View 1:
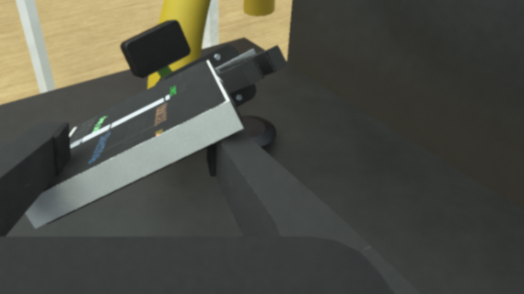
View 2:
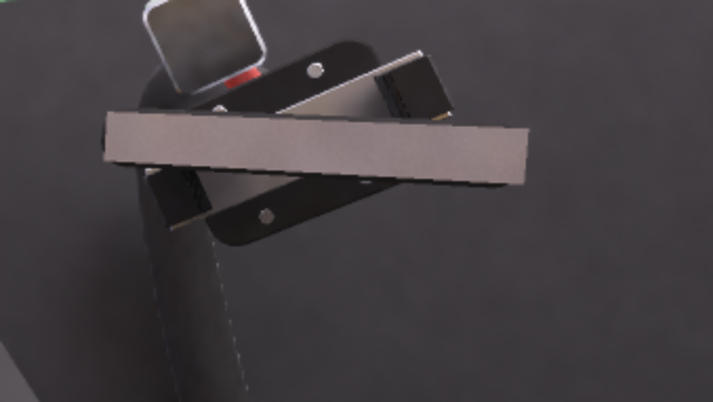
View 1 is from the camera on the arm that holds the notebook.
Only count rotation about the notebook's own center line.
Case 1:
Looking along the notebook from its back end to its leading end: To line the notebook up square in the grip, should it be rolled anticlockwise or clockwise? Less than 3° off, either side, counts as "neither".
Clockwise
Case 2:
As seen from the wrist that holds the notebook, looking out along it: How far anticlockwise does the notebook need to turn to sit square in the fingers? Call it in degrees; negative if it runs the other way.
-27
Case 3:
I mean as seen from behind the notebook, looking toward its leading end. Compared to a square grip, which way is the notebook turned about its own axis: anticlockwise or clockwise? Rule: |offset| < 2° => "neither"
Anticlockwise
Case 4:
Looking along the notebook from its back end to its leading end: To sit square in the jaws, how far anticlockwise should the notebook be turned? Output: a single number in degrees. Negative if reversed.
-27
